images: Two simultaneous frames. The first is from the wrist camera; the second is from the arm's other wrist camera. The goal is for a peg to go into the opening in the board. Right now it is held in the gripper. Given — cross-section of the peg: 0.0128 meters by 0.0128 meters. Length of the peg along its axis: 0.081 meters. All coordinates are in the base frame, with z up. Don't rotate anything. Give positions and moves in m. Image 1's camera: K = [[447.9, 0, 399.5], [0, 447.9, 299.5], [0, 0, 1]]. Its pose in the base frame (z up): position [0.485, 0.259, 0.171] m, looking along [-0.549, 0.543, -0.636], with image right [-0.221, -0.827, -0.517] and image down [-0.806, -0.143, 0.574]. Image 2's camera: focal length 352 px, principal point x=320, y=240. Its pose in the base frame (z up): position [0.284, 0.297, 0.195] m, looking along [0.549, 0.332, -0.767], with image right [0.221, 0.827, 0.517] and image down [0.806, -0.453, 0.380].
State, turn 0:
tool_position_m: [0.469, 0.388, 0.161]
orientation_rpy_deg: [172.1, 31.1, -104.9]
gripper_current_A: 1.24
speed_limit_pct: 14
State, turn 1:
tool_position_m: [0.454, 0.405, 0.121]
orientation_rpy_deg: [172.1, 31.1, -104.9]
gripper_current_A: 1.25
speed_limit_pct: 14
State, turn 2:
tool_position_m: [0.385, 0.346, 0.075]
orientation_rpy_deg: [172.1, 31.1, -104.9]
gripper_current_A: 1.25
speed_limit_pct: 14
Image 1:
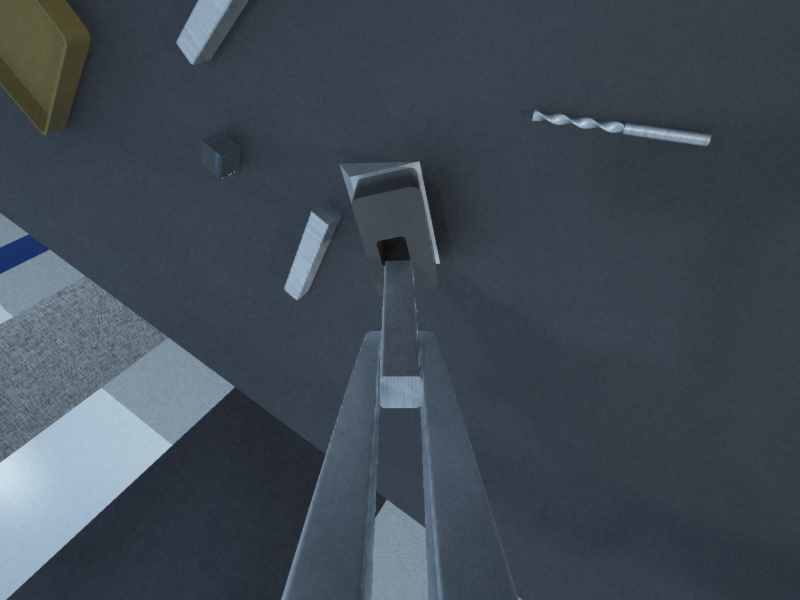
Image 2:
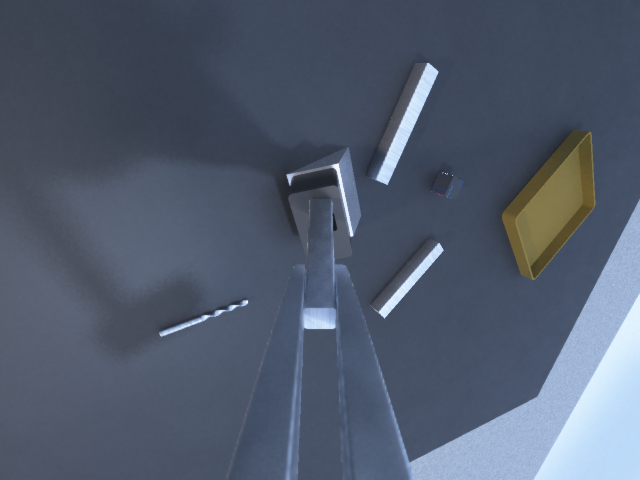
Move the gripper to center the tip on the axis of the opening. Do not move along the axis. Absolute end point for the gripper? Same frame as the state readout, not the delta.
[0.396, 0.346, 0.075]
